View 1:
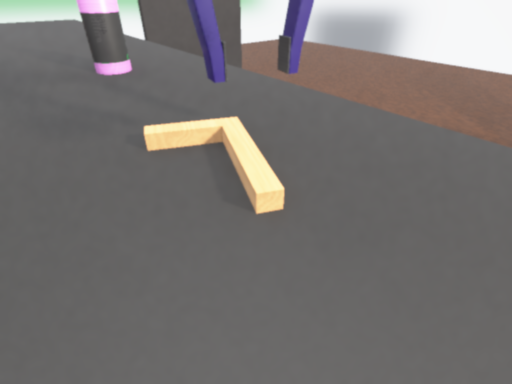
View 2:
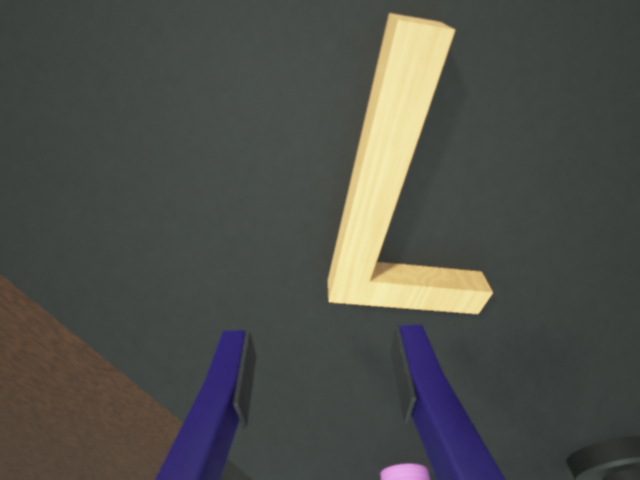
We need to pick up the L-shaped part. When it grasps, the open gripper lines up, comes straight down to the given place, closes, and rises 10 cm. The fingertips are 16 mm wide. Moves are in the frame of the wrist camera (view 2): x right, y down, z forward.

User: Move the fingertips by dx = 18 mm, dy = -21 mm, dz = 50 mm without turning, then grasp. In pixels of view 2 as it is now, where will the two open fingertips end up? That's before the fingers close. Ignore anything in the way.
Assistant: (308, 272) and (407, 269)

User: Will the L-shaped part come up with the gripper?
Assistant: No

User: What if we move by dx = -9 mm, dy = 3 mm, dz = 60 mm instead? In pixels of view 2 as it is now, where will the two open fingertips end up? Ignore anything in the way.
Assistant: (258, 315) and (351, 312)

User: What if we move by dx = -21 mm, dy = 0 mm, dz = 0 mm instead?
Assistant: (193, 344) and (332, 340)

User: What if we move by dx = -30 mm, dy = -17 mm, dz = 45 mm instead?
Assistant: (210, 279) and (311, 276)

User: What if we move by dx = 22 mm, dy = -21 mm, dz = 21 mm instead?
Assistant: (315, 278) and (433, 274)
